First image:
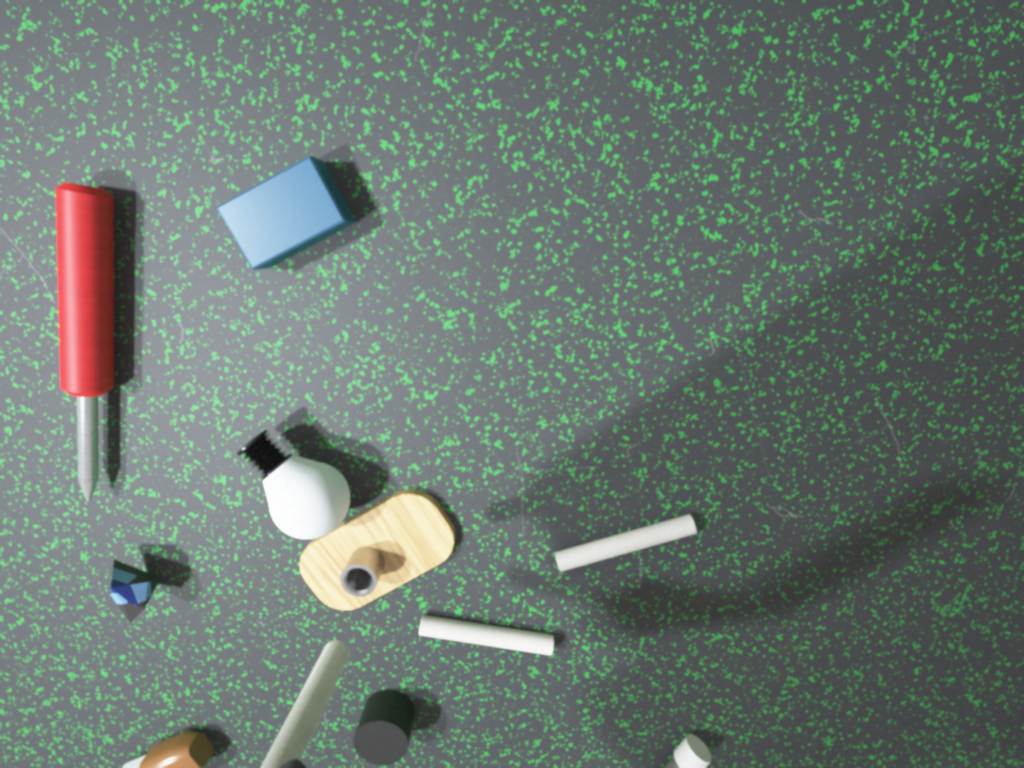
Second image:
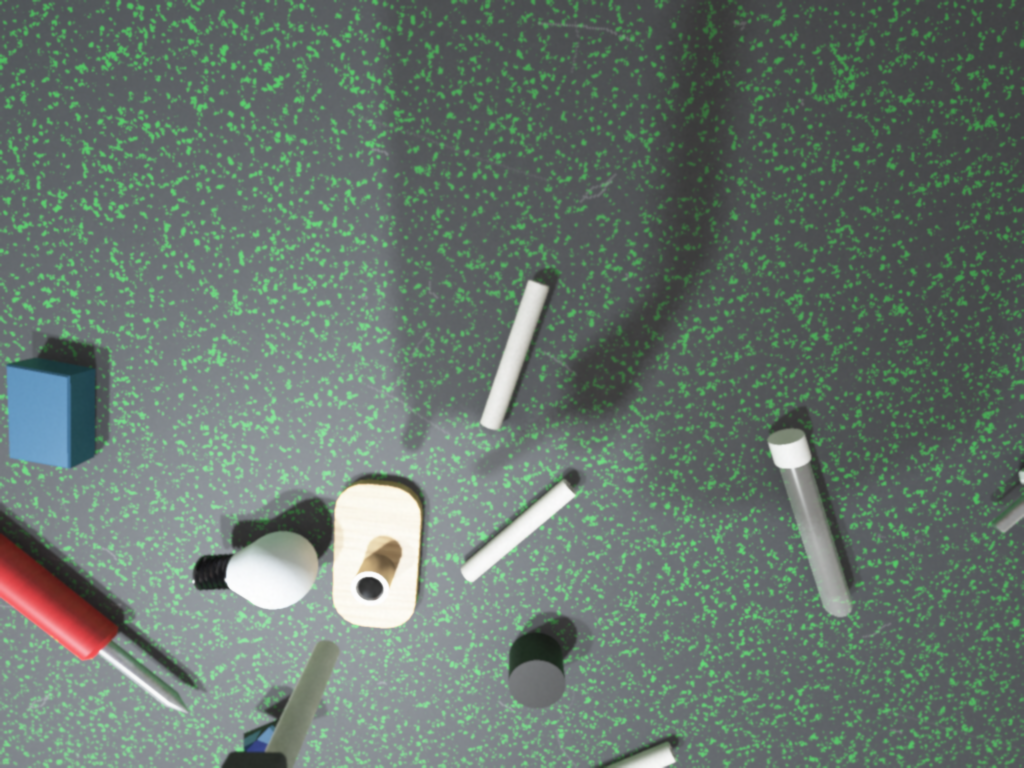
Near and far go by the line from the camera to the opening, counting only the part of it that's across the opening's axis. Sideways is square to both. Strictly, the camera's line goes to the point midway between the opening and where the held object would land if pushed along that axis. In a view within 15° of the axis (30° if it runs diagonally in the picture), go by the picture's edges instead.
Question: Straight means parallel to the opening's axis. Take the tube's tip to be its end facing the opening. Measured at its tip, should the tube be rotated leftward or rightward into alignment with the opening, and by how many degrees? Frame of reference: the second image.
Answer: Rightward, 1.5°
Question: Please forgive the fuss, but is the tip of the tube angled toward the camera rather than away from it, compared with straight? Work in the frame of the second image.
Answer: Yes
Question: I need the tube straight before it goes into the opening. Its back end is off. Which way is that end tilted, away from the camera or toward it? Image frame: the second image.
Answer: Away from the camera.
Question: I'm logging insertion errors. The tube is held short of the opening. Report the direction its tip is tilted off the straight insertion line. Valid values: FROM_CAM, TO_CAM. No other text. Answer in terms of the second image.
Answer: TO_CAM
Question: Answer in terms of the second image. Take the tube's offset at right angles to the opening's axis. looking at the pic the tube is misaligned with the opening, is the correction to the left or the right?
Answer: to the right
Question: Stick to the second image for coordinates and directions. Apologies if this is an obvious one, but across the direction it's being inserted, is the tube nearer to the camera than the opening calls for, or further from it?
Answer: nearer
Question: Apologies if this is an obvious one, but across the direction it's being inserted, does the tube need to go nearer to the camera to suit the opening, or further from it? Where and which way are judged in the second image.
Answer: further
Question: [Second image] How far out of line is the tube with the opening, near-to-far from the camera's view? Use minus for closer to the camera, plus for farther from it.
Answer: -7.2 mm
